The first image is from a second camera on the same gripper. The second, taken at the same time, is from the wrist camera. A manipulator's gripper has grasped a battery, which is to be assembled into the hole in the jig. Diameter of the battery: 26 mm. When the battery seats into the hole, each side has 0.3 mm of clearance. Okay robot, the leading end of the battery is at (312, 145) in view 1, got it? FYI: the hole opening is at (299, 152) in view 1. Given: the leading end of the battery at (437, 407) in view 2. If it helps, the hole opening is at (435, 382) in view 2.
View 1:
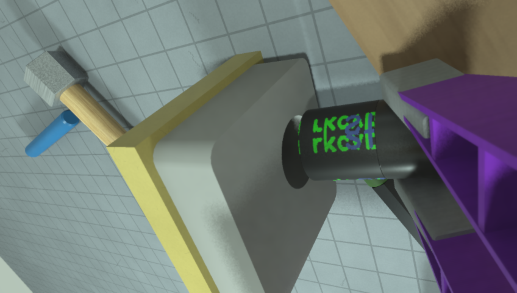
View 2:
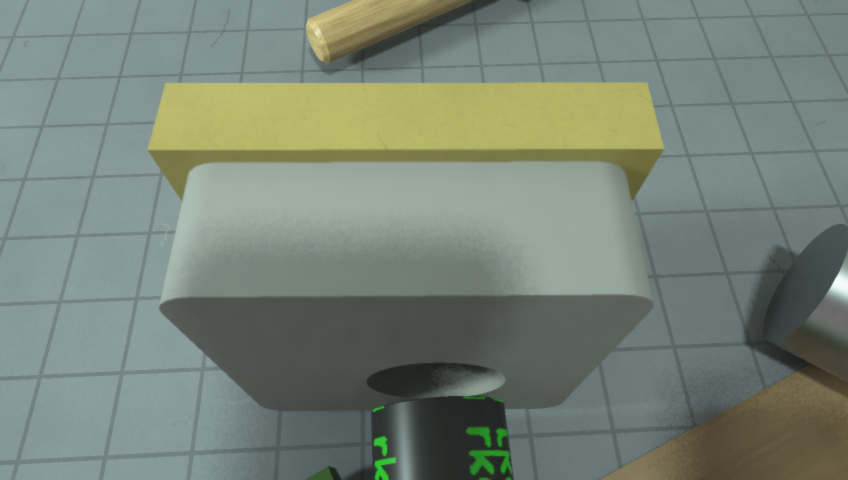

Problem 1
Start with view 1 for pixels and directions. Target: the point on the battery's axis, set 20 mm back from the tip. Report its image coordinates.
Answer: (368, 140)
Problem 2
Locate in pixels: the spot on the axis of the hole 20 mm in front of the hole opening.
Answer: (353, 153)
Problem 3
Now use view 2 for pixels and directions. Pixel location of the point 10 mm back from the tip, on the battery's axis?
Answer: (441, 461)
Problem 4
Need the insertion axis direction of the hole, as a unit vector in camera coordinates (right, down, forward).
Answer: [-0.01, -0.88, 0.48]
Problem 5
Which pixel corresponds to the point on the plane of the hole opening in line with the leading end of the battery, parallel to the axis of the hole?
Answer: (437, 388)
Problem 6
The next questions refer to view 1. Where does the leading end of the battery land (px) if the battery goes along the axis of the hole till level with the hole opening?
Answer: (303, 145)
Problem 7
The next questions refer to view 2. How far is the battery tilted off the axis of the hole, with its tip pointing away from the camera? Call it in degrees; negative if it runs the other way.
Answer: -4
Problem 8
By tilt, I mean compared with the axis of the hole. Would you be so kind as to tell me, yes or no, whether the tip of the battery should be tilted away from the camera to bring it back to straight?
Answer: Yes
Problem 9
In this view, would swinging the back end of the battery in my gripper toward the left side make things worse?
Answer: No
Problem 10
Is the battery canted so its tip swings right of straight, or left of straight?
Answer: Left
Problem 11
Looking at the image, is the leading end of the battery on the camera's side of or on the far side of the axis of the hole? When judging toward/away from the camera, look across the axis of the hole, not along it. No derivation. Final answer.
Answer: Far side
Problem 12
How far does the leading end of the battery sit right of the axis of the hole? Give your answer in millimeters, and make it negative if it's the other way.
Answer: 0
